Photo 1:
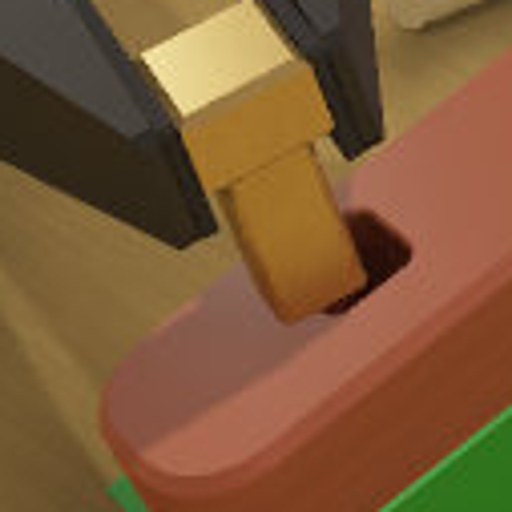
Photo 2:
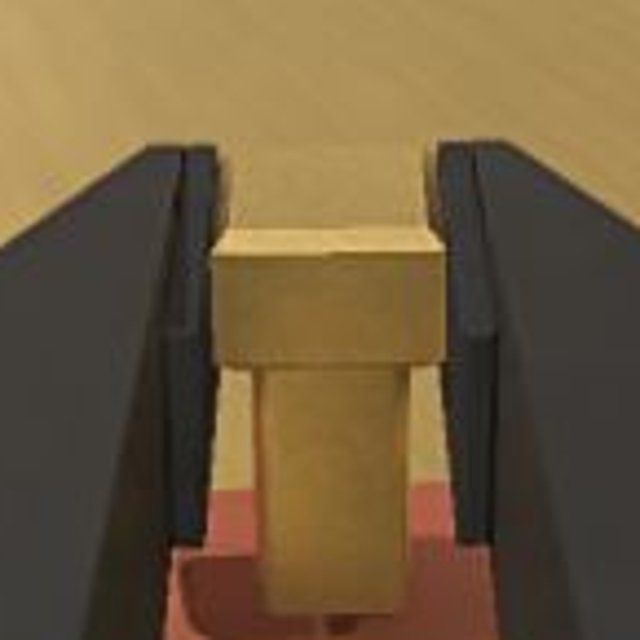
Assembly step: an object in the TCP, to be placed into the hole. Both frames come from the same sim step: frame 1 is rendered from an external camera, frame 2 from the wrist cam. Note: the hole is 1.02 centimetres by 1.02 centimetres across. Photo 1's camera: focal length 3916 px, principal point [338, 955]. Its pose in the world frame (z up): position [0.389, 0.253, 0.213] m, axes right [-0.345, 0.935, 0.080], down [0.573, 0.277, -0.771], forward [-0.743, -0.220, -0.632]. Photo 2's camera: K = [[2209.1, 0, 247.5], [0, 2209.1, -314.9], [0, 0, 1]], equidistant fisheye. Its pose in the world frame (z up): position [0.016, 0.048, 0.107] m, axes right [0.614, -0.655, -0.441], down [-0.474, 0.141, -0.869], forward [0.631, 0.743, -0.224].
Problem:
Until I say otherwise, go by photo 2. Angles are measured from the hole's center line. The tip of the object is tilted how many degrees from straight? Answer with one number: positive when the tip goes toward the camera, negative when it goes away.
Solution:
-3°

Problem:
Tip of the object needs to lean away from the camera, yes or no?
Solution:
No
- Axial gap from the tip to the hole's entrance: 0.6 mm

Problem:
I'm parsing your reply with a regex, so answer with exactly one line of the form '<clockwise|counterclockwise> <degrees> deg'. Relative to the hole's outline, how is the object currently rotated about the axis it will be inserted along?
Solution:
clockwise 10 deg

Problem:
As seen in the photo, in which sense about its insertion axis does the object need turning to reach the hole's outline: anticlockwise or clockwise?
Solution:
anticlockwise

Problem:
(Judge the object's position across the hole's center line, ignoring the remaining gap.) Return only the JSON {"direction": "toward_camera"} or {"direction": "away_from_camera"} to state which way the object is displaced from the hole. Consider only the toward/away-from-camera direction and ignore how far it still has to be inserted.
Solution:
{"direction": "away_from_camera"}

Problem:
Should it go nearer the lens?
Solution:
Yes
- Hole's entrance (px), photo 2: [267, 590]
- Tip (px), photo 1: [311, 283]
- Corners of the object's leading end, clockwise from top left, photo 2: [270, 543], [396, 542], [399, 615], [267, 617]
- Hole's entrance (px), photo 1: [347, 260]
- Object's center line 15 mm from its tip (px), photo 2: [330, 379]
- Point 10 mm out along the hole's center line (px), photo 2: [276, 456]
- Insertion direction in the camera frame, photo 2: [-0.05, 0.98, 0.17]

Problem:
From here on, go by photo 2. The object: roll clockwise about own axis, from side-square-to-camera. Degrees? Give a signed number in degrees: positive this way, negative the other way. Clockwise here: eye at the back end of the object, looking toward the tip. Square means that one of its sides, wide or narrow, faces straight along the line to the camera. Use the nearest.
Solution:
0

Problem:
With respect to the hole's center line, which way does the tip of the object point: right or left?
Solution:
Right

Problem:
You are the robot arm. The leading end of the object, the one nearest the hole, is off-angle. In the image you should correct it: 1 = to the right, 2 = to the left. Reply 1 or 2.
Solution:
2
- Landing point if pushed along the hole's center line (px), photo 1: [313, 288]
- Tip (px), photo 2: [333, 579]
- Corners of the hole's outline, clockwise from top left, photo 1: [277, 269], [359, 204], [417, 252], [333, 318]
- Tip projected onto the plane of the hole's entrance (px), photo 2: [332, 587]
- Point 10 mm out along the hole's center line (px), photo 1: [310, 189]
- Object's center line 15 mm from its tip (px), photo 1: [262, 165]

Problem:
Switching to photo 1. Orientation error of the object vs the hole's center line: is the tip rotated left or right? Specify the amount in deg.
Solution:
4° left

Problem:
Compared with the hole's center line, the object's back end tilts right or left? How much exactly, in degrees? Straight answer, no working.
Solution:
4° right

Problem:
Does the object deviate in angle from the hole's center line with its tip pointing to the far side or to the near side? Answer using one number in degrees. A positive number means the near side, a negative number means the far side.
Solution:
+3

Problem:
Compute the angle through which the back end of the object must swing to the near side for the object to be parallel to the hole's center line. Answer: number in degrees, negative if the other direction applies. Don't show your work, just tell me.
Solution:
+3
